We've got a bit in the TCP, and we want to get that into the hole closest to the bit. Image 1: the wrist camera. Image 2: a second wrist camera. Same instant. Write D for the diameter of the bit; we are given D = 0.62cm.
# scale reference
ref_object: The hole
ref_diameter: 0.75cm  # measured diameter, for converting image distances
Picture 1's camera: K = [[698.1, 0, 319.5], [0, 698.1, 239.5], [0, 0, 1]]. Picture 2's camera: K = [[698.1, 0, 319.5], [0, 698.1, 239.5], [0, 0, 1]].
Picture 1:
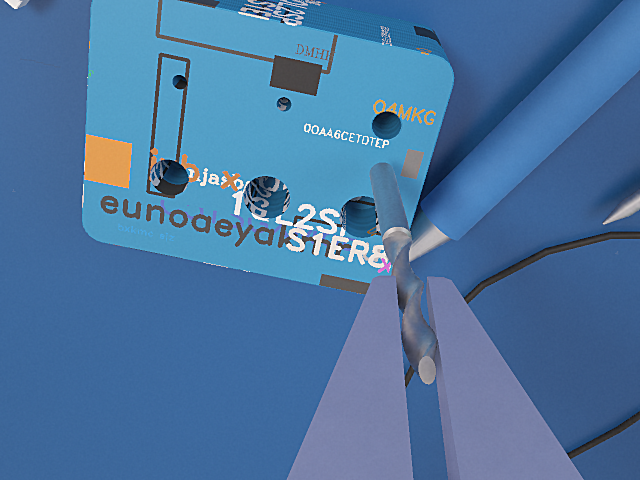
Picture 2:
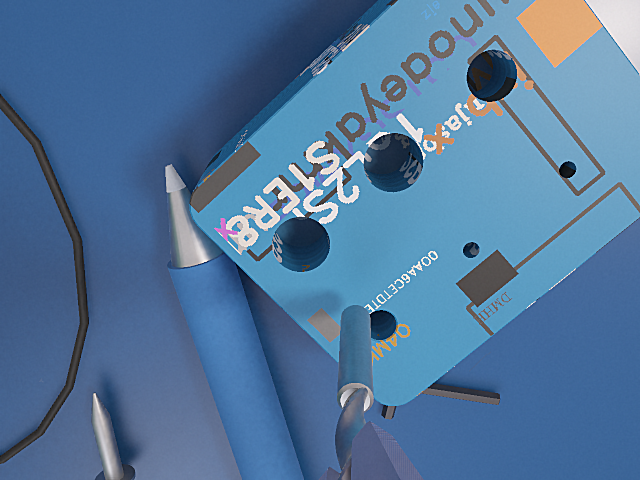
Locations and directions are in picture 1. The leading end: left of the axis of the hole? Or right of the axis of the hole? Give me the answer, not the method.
left
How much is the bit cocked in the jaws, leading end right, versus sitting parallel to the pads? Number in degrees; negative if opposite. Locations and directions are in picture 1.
-4
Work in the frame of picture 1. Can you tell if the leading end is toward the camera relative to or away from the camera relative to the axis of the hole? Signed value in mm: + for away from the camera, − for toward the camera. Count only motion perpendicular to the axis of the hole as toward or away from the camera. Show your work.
Picture 1: leading end at [381, 172], hole at [386, 126]
Picture 2: leading end at [355, 317], hole at [380, 325]
Let g be the gap along the axis, d the offset away from picture 1's camera, and s the offset to the right in picture 1
s ≈ -2.3 mm
In picture 1 it looks 11.2 mm out along the axis: 0.33 g + 0.94 d + 0.02 s = 11.2
In picture 2 it looks -3.2 mm out along the axis: 0.43 g - 0.64 d + 0.63 s = -3.2
Solving: g = 9.0 mm, d = 8.8 mm
So: 8.8
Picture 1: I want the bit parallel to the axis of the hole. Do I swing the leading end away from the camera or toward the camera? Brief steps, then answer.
If it were straight, the bit would be seen about 23° from end-on
It's seen about 27° from end-on
Its rear end leans 27 - 23 = 4° away from the camera, so its leading end points toward the camera
So: away
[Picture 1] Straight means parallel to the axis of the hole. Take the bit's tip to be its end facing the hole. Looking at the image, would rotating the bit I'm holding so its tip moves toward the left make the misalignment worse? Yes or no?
Yes
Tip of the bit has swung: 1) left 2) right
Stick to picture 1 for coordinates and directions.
1
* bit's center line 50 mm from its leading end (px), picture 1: [408, 289]
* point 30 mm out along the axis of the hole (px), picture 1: [391, 172]
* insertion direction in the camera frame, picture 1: [0.05, -0.48, 0.88]
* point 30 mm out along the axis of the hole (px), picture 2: [400, 393]
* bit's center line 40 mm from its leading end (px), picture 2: [355, 426]
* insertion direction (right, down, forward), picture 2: [-0.04, -0.30, 0.95]
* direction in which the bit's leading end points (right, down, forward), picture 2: [0.05, -0.33, 0.94]
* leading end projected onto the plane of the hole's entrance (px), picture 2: [352, 300]
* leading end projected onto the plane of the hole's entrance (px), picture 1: [380, 159]
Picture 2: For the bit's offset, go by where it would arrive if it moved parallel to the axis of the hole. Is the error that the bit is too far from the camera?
No
